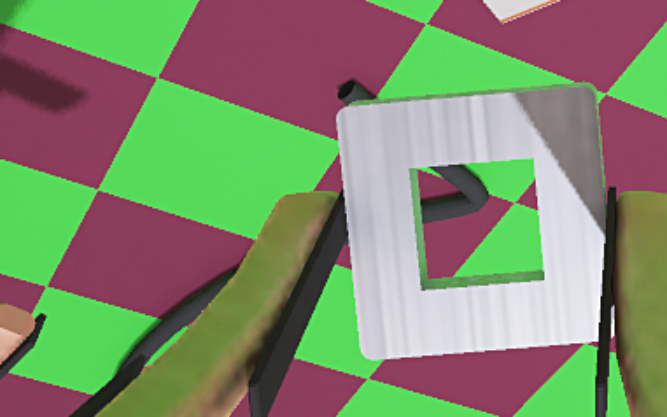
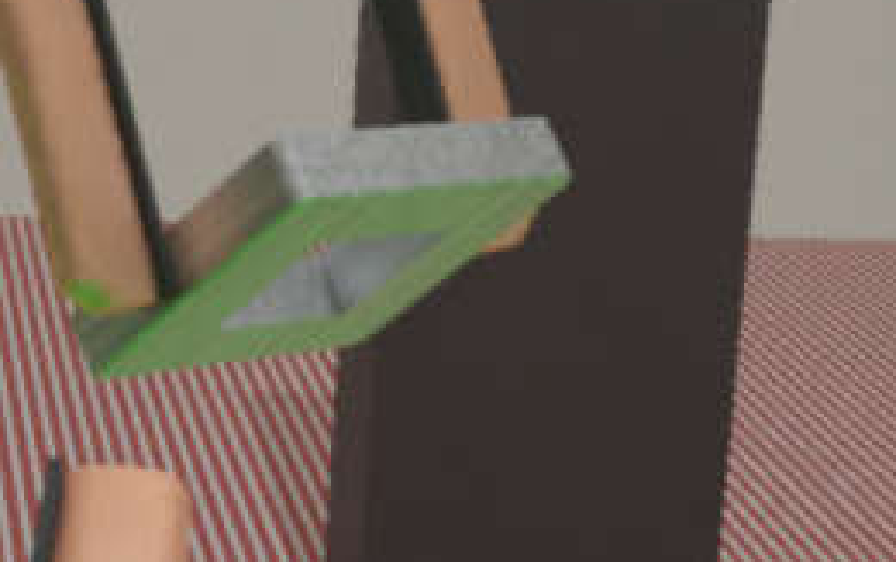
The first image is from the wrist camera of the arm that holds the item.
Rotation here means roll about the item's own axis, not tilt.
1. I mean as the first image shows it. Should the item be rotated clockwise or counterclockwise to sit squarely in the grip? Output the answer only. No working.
Clockwise

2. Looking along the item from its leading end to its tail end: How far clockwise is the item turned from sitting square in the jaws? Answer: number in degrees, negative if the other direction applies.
+5

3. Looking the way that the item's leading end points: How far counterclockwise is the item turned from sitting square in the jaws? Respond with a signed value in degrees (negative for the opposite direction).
+5
